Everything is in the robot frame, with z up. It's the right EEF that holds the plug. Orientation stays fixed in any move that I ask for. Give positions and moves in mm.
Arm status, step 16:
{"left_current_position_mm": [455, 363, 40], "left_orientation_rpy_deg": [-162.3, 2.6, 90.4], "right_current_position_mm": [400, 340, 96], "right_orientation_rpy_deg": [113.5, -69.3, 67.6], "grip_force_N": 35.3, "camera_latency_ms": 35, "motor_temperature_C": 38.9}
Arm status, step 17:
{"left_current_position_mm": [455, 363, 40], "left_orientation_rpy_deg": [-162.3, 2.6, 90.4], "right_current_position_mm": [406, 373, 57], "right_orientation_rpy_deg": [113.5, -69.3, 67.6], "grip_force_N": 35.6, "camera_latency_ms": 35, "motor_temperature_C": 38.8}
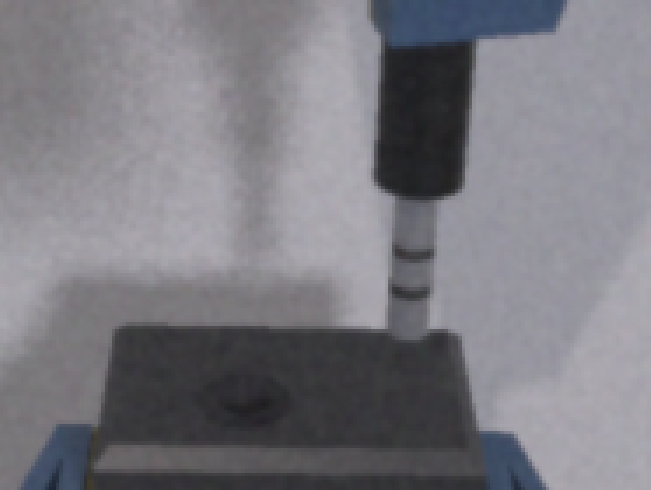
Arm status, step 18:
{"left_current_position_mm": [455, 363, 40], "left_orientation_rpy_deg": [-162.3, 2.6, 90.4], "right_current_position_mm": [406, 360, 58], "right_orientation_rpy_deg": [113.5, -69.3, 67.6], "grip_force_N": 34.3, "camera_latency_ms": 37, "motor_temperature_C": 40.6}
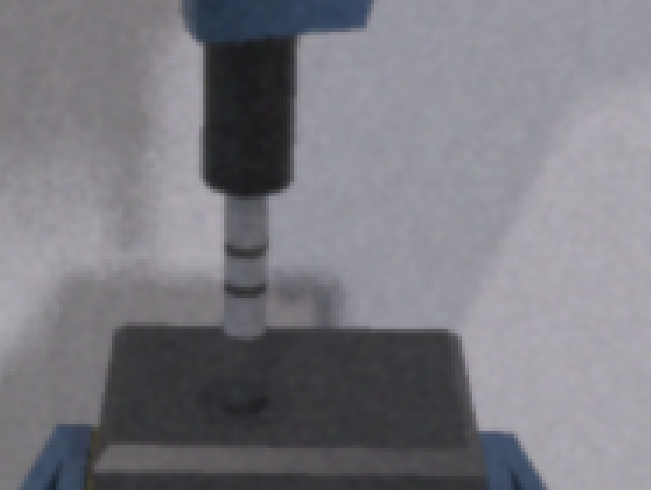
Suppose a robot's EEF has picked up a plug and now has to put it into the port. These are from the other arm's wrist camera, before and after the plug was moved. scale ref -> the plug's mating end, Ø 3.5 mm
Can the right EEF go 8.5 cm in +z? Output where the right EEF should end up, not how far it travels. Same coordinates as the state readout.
[406, 360, 143]
